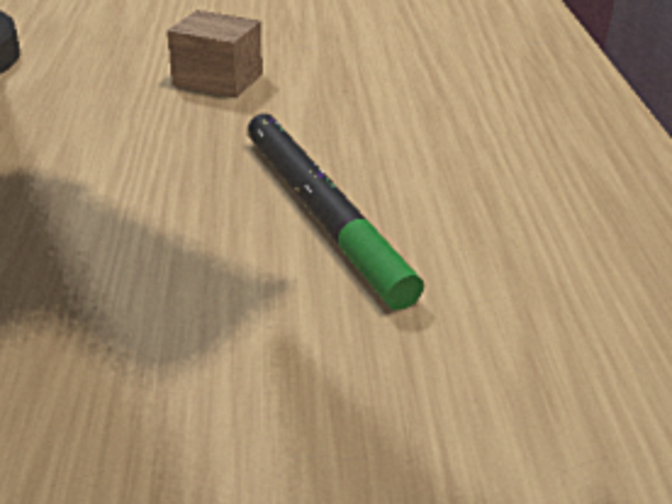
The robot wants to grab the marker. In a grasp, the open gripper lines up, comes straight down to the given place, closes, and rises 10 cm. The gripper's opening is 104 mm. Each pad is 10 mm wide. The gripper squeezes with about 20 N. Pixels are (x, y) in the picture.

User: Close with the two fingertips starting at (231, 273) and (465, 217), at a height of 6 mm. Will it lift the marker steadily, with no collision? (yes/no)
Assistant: yes
